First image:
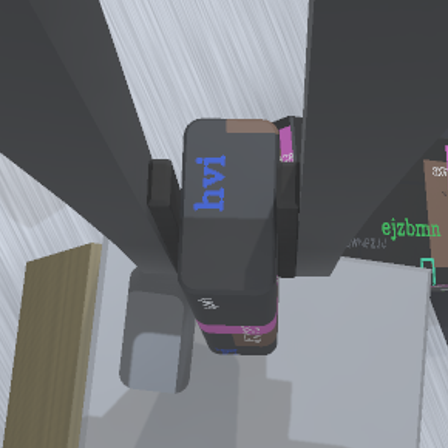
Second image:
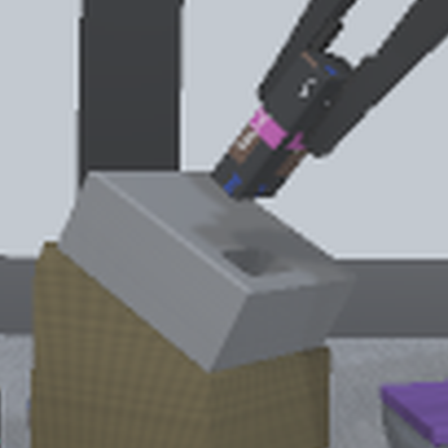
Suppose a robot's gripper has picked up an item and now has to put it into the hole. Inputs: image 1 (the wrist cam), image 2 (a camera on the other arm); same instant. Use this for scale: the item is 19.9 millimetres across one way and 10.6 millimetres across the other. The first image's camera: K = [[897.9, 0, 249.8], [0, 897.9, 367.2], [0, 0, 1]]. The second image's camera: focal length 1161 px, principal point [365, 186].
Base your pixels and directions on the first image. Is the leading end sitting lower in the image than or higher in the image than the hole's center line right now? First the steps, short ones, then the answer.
Leading end at [244, 290], hole at [159, 328]
Gap along the axis ≈ 16.2 mm
Pushed straight in, it lands at [226, 309]
Its miss has a component of 21.4 px toward the top of the picture
Scale that way ≈ 5.86 px/mm
Offset = 21.4 / 5.86 = 3.7 mm
Final answer: Higher
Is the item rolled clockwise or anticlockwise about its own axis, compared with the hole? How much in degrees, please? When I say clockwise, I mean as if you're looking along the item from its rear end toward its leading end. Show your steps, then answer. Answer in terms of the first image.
Across its leading end, its midline runs from [212, 290] to [275, 291]
Matched to the hole, that would run from [212, 288] to [275, 293]
So it's rolled about 4° anticlockwise
Final answer: 4° anticlockwise
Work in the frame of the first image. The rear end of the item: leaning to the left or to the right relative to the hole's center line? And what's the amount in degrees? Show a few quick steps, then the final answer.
Leading end at [244, 290]
30 mm back along its center line: [233, 231]
If it were straight, that would be at [288, 242]
The difference has a component of 54.3 px to the left
At about 8.22 px/mm, that's 54.3 / 8.22 = 6.6 mm
Its rear end leans asin(6.6 / 30) = 13° that way, so its leading end points to the right
Final answer: 13° left
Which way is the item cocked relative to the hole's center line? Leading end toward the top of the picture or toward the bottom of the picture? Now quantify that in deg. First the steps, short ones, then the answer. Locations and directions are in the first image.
Leading end at [244, 290]
30 mm back along its center line: [233, 231]
If it were straight, that would be at [288, 242]
The difference has a component of 9.6 px toward the top of the picture
At about 8.18 px/mm, that's 9.6 / 8.18 = 1.2 mm
Its rear end leans asin(1.2 / 30) = 2° that way, so its leading end points toward the bottom of the picture
Final answer: 2° down
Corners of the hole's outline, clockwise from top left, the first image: [131, 262], [200, 271], [187, 395], [117, 387]
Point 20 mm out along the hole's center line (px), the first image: [171, 307]
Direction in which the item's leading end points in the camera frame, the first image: [0.03, 0.15, 0.99]
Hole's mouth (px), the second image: [257, 261]
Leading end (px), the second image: [242, 185]
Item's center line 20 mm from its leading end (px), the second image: [287, 127]
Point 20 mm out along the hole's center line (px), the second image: [290, 194]
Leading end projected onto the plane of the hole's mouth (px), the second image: [216, 239]
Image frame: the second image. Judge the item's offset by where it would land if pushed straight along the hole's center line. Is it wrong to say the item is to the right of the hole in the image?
Yes
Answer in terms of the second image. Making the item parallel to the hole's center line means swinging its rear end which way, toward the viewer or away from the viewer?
Away
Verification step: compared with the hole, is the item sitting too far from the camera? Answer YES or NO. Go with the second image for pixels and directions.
YES
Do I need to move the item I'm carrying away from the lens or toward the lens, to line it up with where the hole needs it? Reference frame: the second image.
I need to move it toward the lens.
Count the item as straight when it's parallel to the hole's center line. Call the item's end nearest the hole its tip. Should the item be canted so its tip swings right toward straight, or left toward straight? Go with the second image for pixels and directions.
Right
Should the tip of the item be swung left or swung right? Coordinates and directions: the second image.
It should be swung right.
